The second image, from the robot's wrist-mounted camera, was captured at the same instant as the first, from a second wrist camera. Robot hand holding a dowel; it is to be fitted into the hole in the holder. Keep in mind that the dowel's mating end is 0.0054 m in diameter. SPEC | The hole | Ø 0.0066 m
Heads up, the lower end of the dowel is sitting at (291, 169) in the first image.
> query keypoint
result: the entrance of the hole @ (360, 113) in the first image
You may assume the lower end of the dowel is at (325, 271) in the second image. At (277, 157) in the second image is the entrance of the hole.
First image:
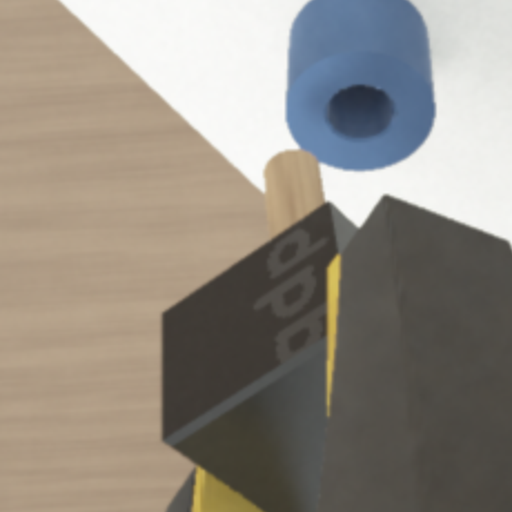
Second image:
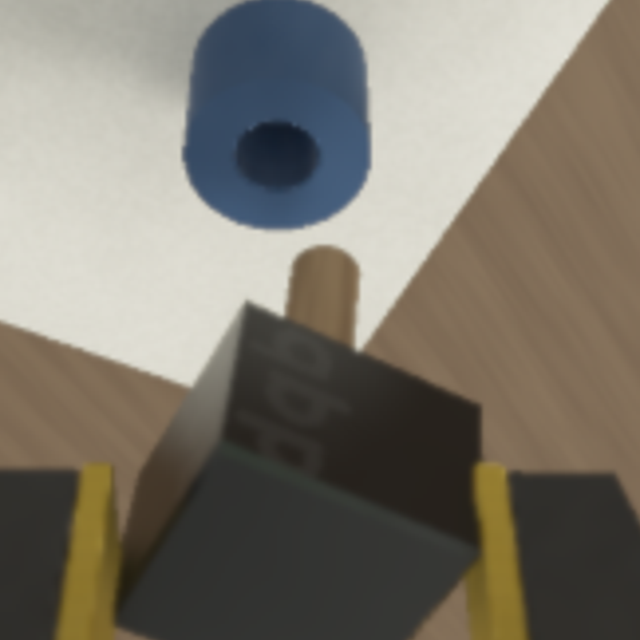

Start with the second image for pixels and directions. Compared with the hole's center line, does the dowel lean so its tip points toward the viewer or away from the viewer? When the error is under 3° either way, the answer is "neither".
Away
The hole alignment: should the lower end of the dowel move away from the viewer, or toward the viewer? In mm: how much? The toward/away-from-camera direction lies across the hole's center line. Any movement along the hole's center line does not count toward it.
Toward, 5.4 mm
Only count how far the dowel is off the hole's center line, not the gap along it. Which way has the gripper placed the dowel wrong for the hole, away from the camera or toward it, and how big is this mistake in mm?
Away from the camera, 5.4 mm.
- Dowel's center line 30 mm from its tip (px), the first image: (324, 412)
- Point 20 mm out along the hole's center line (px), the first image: (363, 254)
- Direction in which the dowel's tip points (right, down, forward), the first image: [-0.13, -0.58, 0.80]
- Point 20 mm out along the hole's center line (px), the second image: (272, 329)
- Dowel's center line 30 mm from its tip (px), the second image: (292, 554)
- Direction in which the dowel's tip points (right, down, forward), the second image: [0.06, -0.54, 0.84]
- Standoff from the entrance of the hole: 7.3 mm
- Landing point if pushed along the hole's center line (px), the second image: (325, 212)
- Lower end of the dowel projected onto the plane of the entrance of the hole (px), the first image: (293, 122)
